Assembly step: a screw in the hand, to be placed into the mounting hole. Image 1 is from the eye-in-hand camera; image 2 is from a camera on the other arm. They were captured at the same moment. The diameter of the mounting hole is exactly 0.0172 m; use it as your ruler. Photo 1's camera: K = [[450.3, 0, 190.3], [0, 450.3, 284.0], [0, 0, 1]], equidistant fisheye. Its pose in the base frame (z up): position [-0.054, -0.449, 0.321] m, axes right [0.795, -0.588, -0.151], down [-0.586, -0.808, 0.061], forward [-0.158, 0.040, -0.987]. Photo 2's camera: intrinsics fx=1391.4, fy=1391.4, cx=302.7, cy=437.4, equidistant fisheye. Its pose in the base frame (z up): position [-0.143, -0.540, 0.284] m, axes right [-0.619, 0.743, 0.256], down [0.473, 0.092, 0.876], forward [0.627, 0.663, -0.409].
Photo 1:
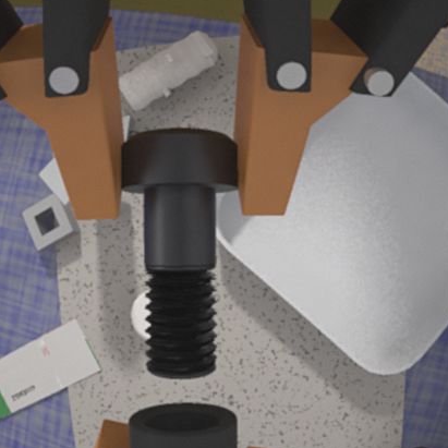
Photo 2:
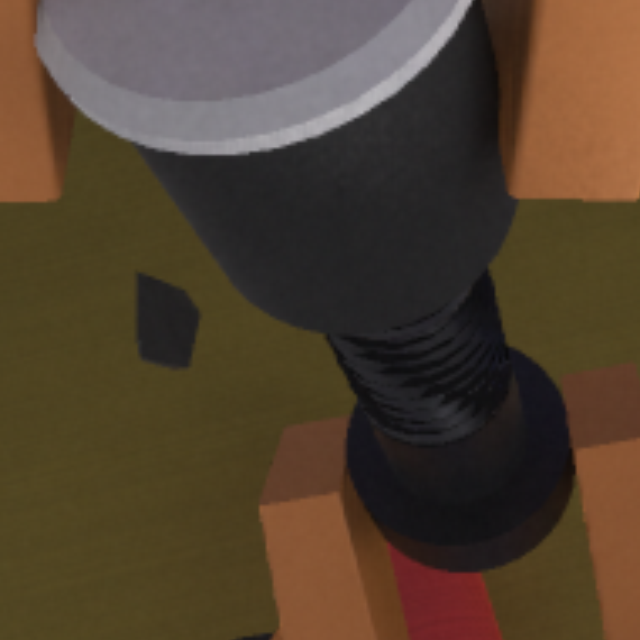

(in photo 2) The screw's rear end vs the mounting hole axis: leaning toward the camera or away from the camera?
toward
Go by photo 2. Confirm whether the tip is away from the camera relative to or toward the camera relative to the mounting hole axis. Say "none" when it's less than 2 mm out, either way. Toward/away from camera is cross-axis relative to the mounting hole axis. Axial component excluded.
none
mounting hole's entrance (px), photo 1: (182, 416)
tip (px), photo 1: (181, 369)
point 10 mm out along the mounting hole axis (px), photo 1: (181, 374)
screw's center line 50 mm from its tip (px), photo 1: (179, 139)
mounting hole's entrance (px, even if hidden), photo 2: (361, 189)
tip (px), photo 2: (389, 254)
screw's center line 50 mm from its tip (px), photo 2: (469, 475)
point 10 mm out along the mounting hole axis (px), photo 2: (386, 246)
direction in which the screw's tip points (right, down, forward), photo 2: [-0.24, -0.39, -0.89]
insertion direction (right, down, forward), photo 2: [-0.25, -0.31, -0.92]
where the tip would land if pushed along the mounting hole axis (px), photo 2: (361, 192)
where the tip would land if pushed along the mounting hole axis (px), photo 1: (182, 417)
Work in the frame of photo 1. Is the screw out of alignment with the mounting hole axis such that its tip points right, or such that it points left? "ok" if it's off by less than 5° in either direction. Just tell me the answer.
ok
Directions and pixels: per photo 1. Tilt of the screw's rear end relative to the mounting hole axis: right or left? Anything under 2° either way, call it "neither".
neither
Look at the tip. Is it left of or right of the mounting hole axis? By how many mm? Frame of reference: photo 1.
0 mm
